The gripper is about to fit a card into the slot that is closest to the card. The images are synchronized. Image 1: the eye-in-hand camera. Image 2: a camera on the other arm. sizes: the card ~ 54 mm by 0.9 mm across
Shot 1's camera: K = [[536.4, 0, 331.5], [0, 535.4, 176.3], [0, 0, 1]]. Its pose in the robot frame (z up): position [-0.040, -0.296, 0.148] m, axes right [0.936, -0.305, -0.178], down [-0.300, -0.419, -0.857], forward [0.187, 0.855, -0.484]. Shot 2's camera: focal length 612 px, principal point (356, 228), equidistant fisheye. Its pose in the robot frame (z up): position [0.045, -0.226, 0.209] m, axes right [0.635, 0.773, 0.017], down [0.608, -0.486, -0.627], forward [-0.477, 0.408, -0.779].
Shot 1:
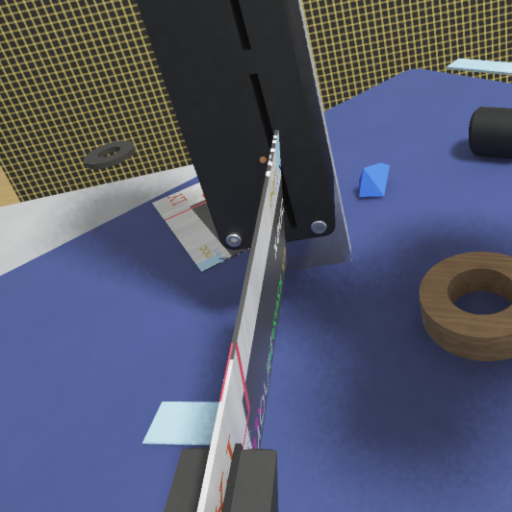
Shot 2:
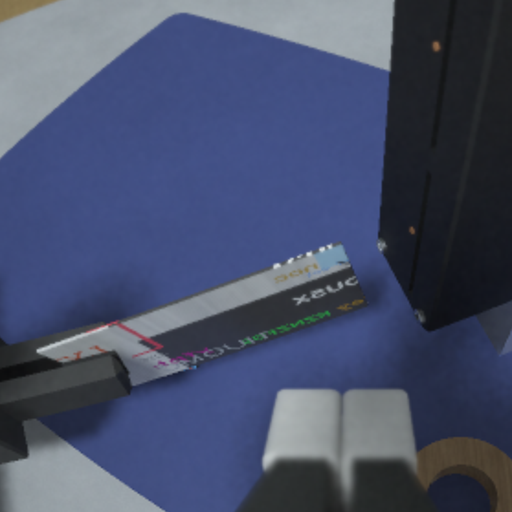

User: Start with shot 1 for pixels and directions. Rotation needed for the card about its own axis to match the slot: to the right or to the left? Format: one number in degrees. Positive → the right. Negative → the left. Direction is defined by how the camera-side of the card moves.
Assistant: -11.7
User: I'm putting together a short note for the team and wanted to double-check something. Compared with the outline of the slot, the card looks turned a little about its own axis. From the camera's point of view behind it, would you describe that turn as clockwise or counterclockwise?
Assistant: Clockwise
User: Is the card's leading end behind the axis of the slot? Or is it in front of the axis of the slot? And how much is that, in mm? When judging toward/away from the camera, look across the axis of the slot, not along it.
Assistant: Behind, 4.2 mm
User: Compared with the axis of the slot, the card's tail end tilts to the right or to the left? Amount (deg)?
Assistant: Left, 1.1°
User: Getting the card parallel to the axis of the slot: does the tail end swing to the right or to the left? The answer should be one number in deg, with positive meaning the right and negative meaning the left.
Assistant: +1.1
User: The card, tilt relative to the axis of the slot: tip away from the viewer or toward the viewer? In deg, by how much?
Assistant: Toward, 14.2°
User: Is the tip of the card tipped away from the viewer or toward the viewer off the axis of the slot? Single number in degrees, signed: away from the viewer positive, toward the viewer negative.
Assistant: -14.2
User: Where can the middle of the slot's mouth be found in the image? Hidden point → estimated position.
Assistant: (275, 157)
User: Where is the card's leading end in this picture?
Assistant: (281, 203)
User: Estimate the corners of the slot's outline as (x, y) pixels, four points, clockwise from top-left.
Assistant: (249, 74), (257, 73), (297, 228), (290, 229)
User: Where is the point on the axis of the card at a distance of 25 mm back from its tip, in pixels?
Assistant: (269, 274)
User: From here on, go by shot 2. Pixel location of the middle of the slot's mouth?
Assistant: (418, 240)
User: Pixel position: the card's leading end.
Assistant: (356, 278)
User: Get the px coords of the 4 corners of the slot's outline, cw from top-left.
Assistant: (427, 168), (431, 175), (411, 297), (408, 291)
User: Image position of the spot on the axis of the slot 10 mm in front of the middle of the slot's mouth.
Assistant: (386, 251)
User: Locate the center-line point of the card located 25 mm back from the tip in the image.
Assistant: (272, 308)
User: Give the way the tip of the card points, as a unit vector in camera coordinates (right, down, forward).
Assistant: [0.94, -0.34, 0.01]
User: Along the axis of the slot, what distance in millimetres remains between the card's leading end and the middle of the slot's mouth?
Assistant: 19.5 mm
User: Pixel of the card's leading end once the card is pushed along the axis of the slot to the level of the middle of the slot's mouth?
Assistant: (420, 257)
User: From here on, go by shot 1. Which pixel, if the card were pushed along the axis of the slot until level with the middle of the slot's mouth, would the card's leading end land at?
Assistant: (285, 170)
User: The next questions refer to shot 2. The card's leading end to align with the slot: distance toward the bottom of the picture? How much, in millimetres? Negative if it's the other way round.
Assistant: -4.6
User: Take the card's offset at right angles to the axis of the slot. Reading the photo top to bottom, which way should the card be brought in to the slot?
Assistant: Toward the top
